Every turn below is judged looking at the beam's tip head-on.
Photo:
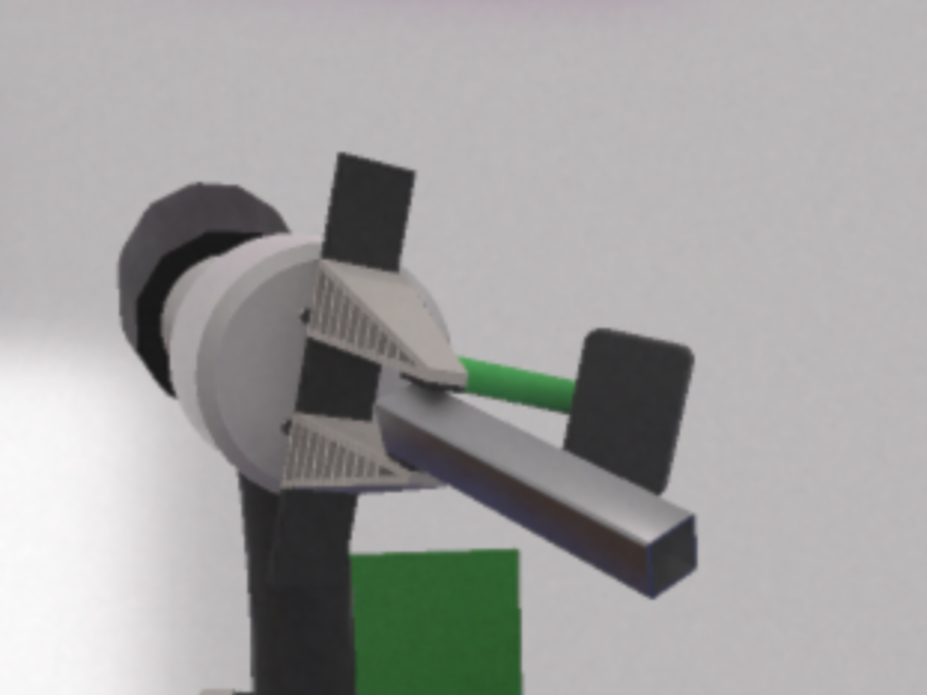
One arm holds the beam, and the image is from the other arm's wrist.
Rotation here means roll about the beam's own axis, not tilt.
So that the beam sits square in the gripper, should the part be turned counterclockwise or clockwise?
Clockwise
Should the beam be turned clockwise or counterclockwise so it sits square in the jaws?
Clockwise
